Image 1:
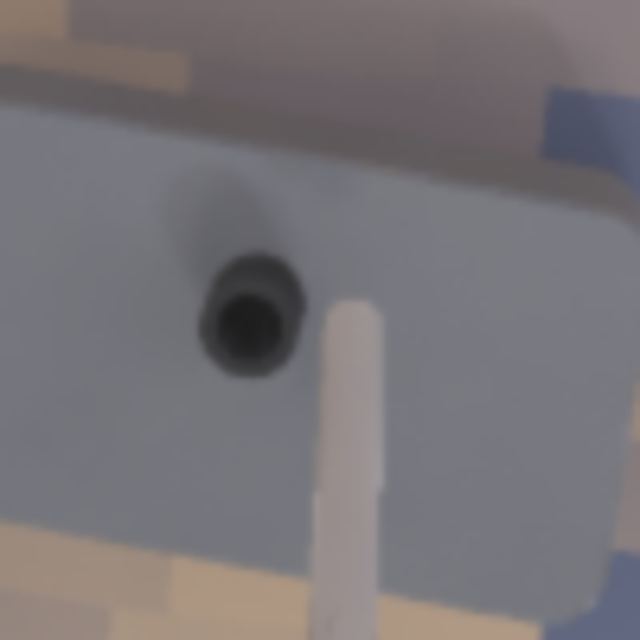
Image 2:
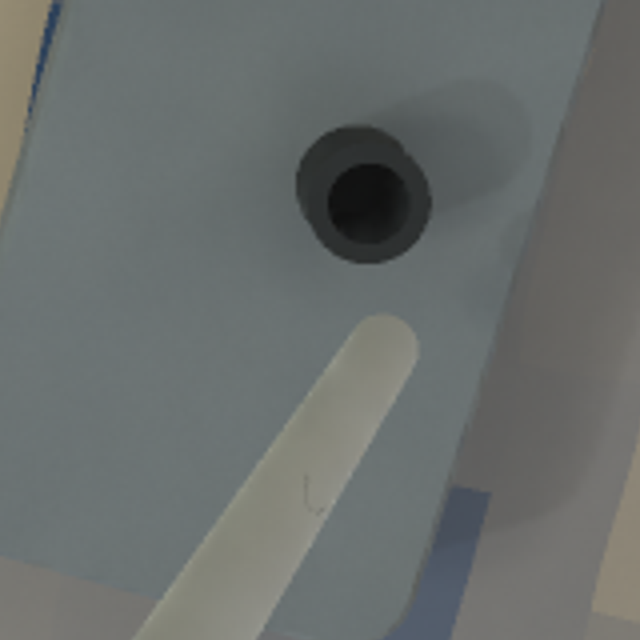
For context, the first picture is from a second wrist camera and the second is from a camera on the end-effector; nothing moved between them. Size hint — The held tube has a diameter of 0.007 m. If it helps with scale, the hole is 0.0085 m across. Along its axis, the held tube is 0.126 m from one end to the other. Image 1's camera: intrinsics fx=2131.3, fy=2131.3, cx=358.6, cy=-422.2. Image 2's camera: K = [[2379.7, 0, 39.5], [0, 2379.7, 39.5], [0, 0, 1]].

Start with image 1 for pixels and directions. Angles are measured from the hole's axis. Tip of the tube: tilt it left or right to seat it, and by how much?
Right by 6°
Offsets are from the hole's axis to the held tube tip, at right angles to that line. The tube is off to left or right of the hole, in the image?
Right
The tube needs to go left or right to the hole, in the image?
Left
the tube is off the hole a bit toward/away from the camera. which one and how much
toward, 6 mm
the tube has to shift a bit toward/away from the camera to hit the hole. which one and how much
away, 6 mm
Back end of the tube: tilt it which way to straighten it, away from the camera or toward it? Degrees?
Toward the camera, 16°
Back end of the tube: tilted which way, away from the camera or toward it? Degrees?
Away from the camera, 16°
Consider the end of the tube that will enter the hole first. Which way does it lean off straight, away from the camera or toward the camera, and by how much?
Toward the camera, 16°
